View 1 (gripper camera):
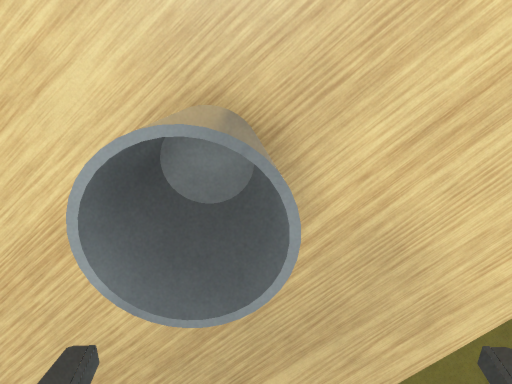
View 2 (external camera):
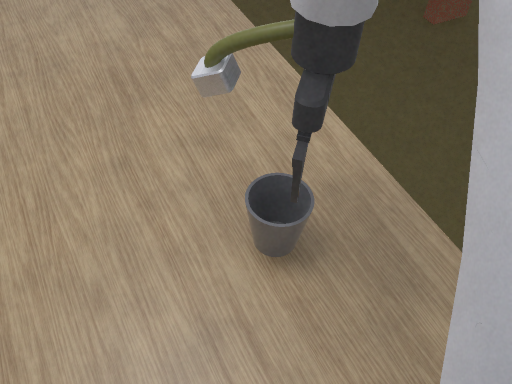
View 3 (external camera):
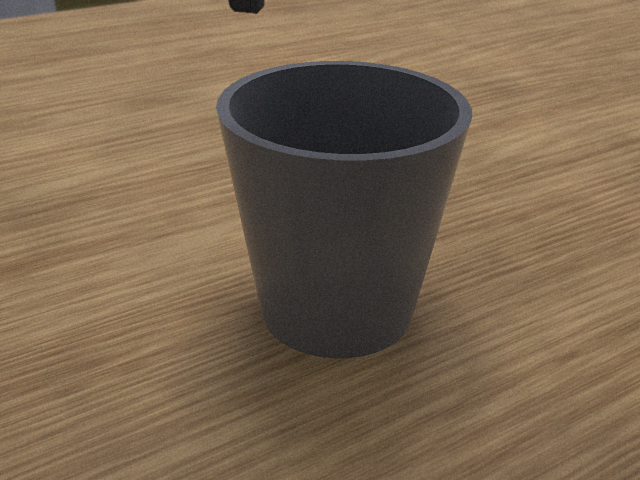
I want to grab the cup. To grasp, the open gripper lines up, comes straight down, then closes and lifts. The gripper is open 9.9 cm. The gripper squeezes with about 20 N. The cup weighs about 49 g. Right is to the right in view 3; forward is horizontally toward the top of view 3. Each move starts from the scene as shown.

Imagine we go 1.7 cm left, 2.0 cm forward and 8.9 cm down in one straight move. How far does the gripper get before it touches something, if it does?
About 3.1 cm

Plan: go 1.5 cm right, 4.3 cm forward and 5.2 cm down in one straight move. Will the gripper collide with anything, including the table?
Yes.

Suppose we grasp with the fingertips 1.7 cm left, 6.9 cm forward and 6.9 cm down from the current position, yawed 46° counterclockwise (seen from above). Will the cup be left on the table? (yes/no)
yes

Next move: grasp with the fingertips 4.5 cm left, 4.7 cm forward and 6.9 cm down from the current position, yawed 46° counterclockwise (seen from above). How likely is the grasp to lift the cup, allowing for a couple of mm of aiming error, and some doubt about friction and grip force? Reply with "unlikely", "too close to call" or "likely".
unlikely

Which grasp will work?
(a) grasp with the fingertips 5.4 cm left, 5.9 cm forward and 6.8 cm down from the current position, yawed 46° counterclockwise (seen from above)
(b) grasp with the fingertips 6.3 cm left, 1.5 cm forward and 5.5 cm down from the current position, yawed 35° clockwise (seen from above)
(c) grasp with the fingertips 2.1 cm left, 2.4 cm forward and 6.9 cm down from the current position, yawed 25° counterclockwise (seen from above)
(c)

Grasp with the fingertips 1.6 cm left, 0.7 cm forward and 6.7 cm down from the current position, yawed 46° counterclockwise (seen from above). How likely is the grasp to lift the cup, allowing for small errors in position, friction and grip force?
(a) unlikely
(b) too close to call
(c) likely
b

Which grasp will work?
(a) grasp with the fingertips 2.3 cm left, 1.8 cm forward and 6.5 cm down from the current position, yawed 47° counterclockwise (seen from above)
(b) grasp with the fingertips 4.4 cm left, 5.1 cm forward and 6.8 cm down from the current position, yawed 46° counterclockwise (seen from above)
(a)

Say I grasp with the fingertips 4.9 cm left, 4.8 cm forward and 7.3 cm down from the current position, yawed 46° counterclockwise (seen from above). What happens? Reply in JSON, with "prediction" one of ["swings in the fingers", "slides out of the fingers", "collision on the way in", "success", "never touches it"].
{"prediction": "slides out of the fingers"}

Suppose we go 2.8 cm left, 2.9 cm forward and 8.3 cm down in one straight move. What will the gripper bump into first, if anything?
The cup
